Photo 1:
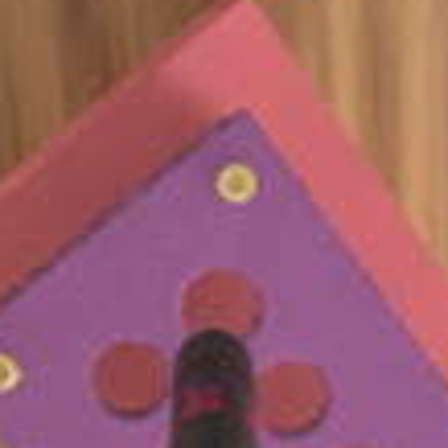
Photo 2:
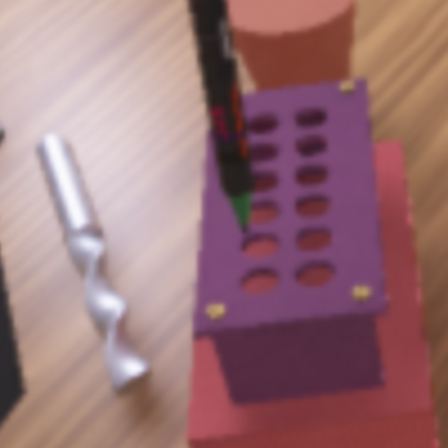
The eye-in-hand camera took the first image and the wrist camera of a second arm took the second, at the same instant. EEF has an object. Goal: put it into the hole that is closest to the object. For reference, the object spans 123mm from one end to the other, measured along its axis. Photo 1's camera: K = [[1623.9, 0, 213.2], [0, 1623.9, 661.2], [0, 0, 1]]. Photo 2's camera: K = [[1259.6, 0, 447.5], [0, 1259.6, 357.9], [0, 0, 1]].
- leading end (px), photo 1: (213, 326)
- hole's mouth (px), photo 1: (219, 309)
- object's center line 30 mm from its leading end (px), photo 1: (213, 430)
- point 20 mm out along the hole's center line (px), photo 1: (224, 352)
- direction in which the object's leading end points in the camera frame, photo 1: [0.00, -0.48, 0.88]
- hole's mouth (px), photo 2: (259, 280)
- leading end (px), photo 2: (246, 235)
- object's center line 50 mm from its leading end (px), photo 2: (212, 34)
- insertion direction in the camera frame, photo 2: [0.08, 0.70, 0.71]
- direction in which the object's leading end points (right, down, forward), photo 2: [0.03, 0.74, 0.67]
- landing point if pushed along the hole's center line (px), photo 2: (259, 285)
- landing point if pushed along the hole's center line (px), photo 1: (210, 295)
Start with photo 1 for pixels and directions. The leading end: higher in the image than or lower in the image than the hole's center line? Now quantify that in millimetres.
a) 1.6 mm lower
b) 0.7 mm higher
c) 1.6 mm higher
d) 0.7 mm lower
c
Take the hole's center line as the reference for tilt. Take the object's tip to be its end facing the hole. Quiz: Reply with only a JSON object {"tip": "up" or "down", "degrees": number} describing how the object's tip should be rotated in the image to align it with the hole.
{"tip": "down", "degrees": 4}
